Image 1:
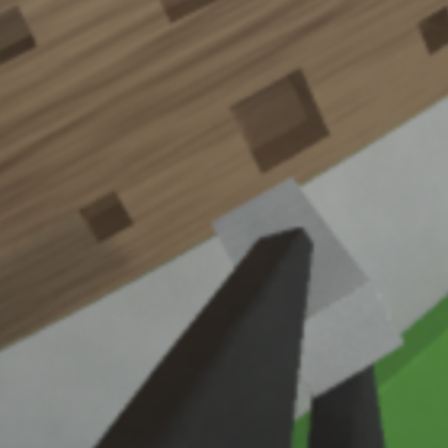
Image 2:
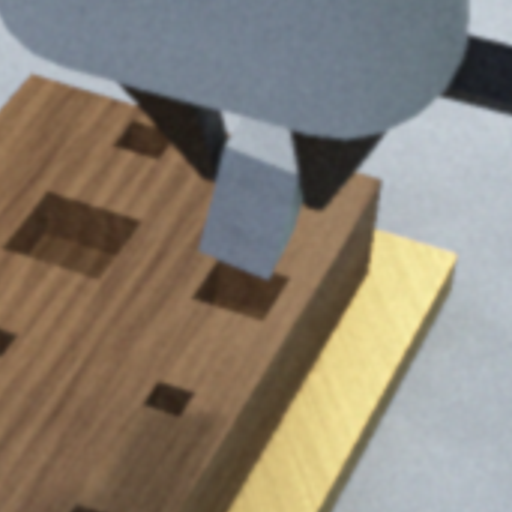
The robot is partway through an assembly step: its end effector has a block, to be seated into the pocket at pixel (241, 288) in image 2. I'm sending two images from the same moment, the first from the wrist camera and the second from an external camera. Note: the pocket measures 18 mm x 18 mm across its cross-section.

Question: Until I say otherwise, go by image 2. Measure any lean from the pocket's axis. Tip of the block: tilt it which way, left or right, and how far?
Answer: 6° to the right

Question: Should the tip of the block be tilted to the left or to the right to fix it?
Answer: The tip should be tilted to the right.

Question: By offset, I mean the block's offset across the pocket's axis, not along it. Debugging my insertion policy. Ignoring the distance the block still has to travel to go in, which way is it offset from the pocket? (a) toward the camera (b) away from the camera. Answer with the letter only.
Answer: a

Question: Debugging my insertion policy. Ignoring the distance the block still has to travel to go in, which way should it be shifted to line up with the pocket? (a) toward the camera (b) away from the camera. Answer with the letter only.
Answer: b

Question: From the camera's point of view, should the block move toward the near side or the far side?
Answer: Toward the far side.

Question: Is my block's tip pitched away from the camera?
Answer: Yes.
